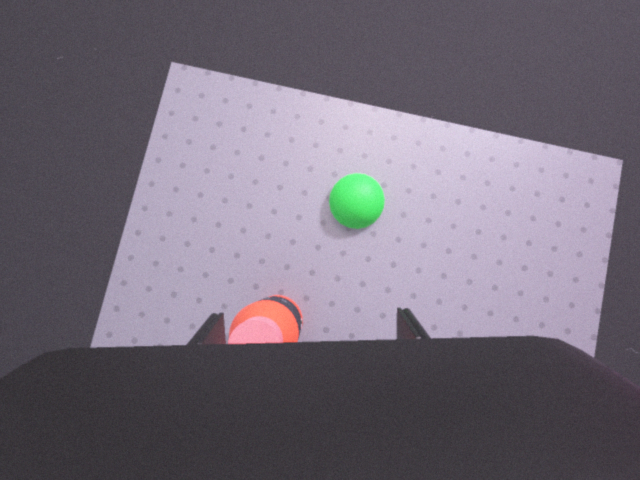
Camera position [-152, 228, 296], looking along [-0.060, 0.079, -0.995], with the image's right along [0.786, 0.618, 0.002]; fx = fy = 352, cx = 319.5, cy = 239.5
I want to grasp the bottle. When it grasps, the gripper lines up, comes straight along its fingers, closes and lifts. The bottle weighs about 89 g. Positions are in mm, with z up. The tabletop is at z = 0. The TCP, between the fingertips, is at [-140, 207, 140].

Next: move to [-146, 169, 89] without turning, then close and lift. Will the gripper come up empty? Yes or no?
No

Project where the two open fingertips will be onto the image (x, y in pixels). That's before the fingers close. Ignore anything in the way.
[198, 365] and [328, 361]

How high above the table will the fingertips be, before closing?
89 mm

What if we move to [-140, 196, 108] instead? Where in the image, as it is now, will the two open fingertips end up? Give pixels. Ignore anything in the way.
[228, 340] and [370, 336]

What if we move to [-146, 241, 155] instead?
[257, 260] and [442, 255]

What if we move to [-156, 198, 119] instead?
[200, 320] and [350, 316]

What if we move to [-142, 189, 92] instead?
[225, 341] and [356, 338]
